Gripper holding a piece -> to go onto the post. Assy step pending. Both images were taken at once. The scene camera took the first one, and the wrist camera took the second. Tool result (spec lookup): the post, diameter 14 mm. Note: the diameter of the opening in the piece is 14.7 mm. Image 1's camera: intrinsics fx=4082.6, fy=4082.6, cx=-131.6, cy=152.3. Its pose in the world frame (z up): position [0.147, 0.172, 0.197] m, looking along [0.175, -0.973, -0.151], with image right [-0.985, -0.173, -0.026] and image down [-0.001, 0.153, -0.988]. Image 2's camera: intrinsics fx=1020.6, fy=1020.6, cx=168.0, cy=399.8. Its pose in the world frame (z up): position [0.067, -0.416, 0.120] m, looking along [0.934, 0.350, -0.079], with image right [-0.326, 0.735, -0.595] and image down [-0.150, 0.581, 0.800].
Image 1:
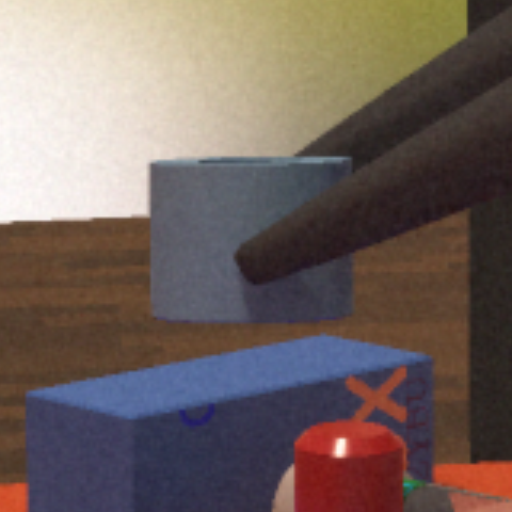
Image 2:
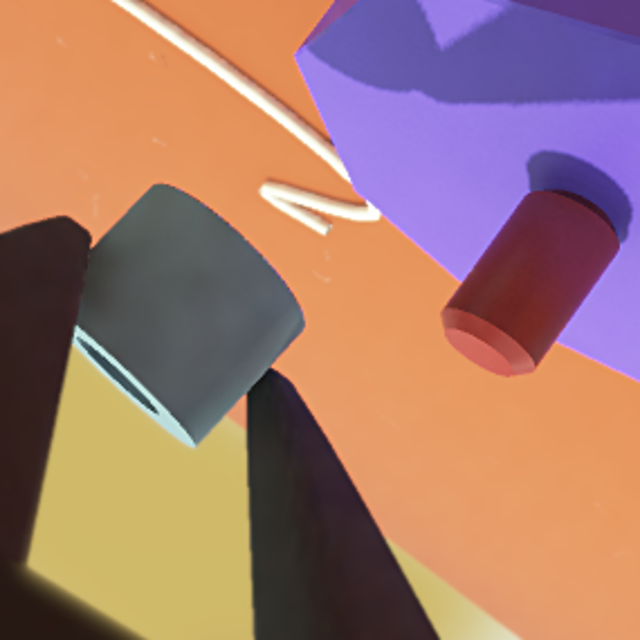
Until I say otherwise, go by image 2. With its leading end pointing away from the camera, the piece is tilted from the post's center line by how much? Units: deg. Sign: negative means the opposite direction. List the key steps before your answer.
Leading end at x=227, y=258
20 mm back along its center line: x=123, y=369
If it were straight, that would be at x=136, y=380
The difference has a component of 0.8 px closer to the camera
At about 1.2 px/mm, that's 0.8 / 1.2 = 0.7 mm
Its tail end leans asin(0.7 / 20) = 2° that way, so its leading end points farther from the camera
Answer: +2
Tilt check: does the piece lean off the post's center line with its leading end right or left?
right
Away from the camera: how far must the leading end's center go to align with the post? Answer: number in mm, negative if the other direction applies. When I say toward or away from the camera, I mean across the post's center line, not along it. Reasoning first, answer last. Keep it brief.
Image 2: leading end at x=227, y=258, post at x=478, y=352
Image 1: leading end at x=252, y=315, post at x=348, y=429
Let g be the gap along the axis, d the offset away from image 2's camera, and s the offset to the right in image 2
s ≈ -33.4 mm
In image 2 it looks 7.5 mm out along the axis: 0.96 g + 0.28 d + 0.04 s = 7.5
In image 1 it looks -12.9 mm across the axis (right is positive): -0.93 d + 0.38 s = -12.9
Solving: g = 9.1 mm, d = 0.2 mm
Answer: -0.2
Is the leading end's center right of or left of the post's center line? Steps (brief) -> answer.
Leading end at x=227, y=258, post at x=478, y=352
Gap along the axis ≈ 9.0 mm
Pushed straight on, it lands at x=267, y=205
Its miss has a component of 257.3 px left
Scale that way ≈ 7.71 px/mm
Offset = 257.3 / 7.71 = 33.4 mm
Answer: left
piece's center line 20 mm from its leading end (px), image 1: x=250, y=168
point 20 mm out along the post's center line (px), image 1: x=347, y=276
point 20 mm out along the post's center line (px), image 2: x=388, y=478
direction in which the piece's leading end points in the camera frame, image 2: [0.68, -0.73, 0.10]
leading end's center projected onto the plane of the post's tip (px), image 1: x=253, y=380
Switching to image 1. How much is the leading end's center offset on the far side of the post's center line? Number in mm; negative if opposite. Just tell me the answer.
+31.0
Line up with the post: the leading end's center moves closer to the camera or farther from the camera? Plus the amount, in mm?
closer, 31.0 mm
